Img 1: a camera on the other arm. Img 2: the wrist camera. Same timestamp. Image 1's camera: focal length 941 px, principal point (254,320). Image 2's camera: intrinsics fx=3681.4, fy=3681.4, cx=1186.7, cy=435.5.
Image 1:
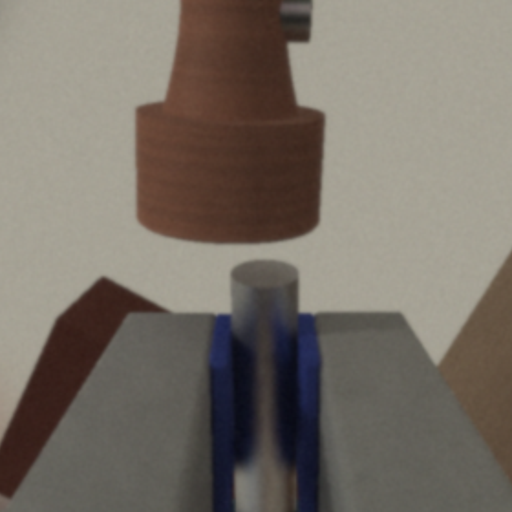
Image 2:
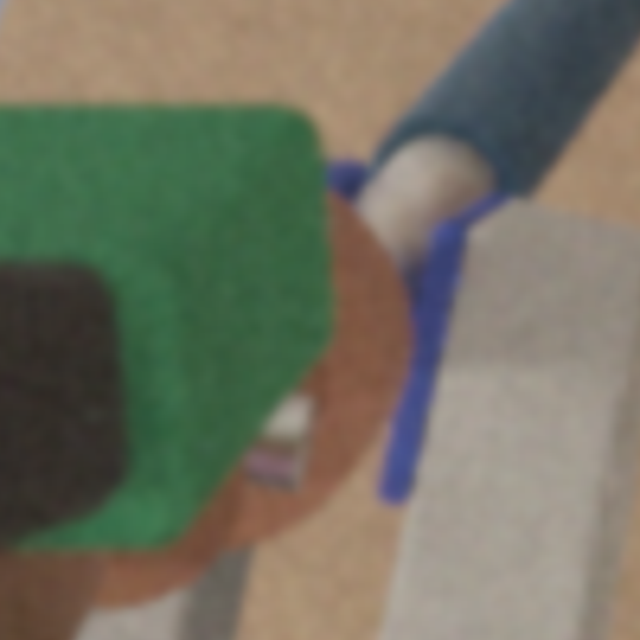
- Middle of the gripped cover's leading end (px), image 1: (228,220)
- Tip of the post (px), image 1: (264,273)
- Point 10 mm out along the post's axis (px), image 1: (264,170)
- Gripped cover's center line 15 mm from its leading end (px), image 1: (232,52)
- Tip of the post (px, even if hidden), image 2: (325,337)
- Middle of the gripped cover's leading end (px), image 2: (236,331)
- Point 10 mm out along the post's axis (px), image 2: (274,401)
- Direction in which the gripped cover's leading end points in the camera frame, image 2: [-0.06, -0.21, 0.98]
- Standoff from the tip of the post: 5 mm
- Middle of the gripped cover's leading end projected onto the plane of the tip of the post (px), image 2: (261,302)
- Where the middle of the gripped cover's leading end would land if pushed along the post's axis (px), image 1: (229,268)

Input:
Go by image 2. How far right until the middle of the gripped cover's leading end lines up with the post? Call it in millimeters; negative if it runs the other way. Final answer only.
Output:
+3

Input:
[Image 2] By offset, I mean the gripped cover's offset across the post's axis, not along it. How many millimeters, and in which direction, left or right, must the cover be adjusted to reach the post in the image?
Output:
3 mm, right

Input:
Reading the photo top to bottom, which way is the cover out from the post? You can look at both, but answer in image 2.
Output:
Toward the top

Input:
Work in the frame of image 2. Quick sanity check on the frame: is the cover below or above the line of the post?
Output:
Above

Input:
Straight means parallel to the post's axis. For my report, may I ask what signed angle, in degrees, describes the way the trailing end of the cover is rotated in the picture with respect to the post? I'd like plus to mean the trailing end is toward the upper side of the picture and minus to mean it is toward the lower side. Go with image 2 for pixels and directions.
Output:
+6°

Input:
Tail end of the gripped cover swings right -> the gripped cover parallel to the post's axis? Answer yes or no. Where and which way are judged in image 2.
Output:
No

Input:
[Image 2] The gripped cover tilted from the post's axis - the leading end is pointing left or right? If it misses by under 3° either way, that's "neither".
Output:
Left
